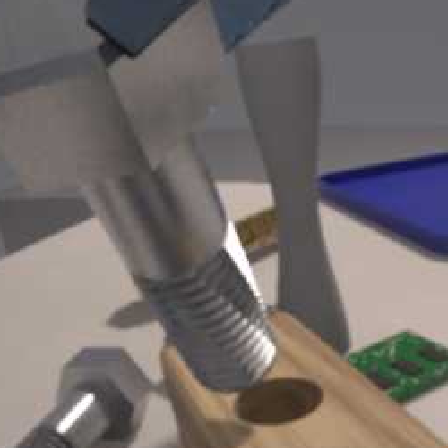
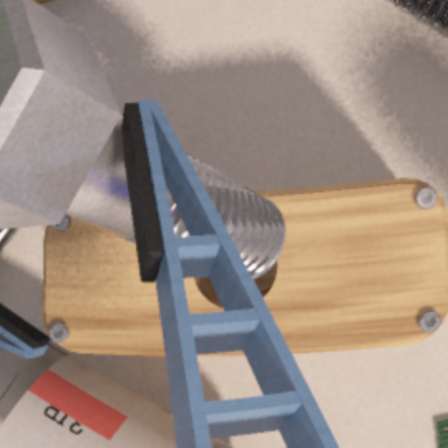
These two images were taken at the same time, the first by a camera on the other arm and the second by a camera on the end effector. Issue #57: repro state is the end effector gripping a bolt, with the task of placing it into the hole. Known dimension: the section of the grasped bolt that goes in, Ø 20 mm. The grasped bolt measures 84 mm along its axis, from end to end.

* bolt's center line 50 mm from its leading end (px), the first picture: (151, 190)
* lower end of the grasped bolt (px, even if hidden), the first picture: (234, 356)
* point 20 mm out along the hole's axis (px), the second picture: (223, 272)
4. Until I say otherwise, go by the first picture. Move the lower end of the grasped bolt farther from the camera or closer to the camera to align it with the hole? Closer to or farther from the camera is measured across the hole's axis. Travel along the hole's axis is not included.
closer
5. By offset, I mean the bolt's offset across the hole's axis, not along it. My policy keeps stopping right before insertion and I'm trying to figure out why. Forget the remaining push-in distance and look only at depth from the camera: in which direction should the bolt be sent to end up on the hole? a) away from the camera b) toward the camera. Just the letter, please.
b
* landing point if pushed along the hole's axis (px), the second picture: (253, 238)
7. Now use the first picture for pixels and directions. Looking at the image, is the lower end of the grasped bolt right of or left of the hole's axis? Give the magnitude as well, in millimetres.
left, 7.6 mm
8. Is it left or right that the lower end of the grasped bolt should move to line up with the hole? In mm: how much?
right, 7.6 mm
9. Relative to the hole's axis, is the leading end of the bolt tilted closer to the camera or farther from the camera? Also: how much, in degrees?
farther, 29 deg
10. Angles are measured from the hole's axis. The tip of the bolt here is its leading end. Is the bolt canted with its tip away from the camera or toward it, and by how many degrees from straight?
Tip away from the camera, 29°
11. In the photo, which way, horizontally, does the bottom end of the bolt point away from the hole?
Right
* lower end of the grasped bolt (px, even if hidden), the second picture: (249, 239)
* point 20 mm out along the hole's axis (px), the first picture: (264, 317)
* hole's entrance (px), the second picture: (235, 267)
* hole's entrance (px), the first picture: (277, 400)
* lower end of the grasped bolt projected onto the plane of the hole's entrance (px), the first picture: (243, 400)
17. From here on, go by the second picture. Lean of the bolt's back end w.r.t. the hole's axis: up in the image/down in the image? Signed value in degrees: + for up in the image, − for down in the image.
+16
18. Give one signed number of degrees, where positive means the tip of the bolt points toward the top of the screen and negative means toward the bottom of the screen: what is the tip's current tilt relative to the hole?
-16
